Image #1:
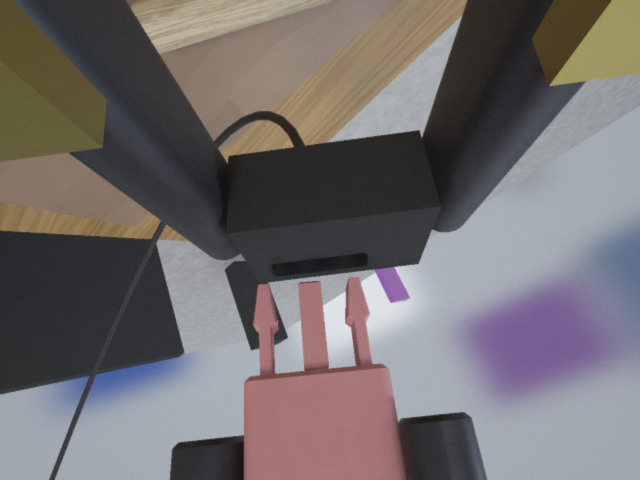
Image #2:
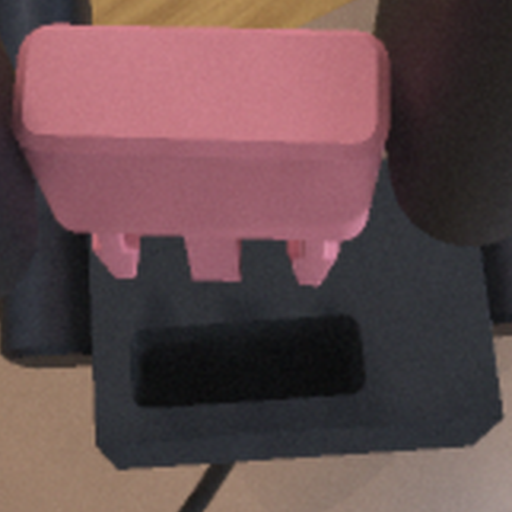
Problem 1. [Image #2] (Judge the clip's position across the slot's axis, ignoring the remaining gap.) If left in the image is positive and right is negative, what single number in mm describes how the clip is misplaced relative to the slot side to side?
+3 mm
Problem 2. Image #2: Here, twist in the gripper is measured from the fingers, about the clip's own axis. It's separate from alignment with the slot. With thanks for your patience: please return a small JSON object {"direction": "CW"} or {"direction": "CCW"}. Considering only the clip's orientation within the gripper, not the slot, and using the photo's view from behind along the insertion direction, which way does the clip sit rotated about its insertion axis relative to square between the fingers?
{"direction": "CW"}
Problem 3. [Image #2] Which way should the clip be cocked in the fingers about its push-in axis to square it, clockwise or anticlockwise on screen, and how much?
anticlockwise, 10°
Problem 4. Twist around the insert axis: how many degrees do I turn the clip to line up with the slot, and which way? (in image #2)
7°, counterclockwise
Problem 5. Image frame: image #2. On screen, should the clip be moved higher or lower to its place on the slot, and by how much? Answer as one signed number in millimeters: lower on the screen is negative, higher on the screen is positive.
-10 mm
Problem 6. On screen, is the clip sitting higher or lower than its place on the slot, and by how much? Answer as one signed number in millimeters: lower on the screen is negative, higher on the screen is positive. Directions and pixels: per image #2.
+10 mm
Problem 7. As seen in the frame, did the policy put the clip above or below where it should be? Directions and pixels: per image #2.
Above
